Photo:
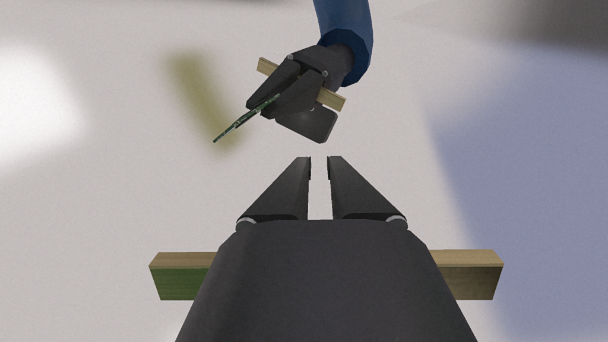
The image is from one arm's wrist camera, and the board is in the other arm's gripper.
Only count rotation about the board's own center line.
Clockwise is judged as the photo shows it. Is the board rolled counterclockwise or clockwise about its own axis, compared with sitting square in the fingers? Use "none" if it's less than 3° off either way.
Clockwise
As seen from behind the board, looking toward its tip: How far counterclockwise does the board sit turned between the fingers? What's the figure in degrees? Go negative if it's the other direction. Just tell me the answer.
31
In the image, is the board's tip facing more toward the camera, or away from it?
Toward
